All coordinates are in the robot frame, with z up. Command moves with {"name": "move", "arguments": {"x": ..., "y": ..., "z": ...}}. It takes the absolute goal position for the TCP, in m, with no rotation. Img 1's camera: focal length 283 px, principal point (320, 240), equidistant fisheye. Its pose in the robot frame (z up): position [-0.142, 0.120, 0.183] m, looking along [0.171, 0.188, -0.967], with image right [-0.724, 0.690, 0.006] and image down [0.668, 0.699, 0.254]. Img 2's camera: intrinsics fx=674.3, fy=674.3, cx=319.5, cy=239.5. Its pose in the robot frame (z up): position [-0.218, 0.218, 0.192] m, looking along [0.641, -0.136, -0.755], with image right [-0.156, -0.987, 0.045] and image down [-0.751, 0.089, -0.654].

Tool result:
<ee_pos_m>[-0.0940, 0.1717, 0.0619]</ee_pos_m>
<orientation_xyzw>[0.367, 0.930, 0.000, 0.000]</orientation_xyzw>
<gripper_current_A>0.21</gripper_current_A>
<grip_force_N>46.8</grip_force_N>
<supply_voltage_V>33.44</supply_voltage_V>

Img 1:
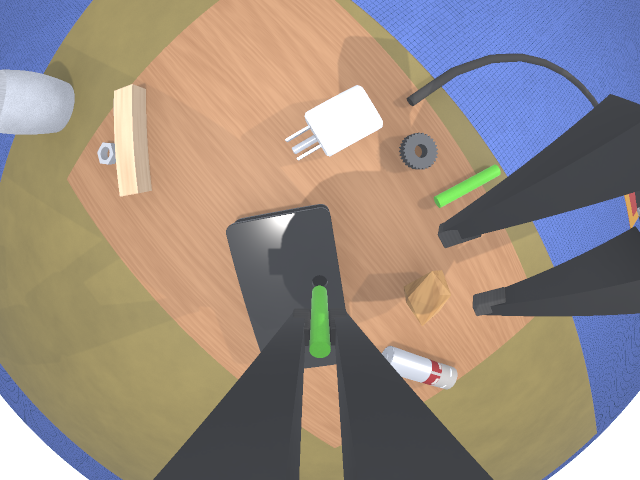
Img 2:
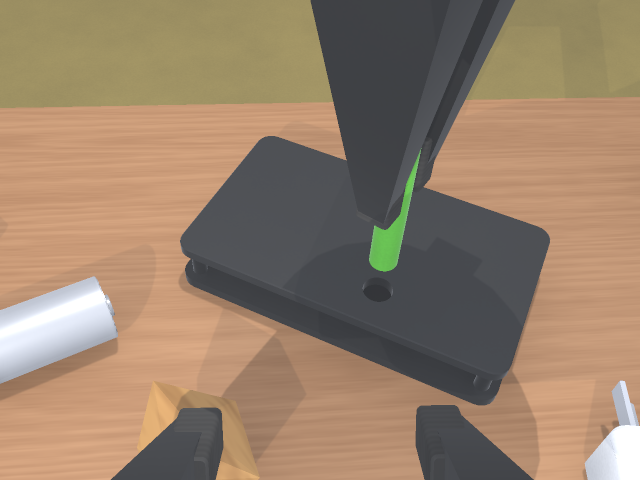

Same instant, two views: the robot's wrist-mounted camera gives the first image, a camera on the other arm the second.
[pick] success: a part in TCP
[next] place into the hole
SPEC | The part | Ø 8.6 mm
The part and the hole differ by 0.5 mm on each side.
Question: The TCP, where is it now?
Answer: [-0.0940, 0.1717, 0.0619]
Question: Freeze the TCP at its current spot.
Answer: {"name": "move", "arguments": {"x": -0.0940, "y": 0.1717, "z": 0.0619}}
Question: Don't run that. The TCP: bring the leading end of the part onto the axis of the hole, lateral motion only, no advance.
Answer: {"name": "move", "arguments": {"x": -0.0941, "y": 0.1718, "z": 0.0619}}
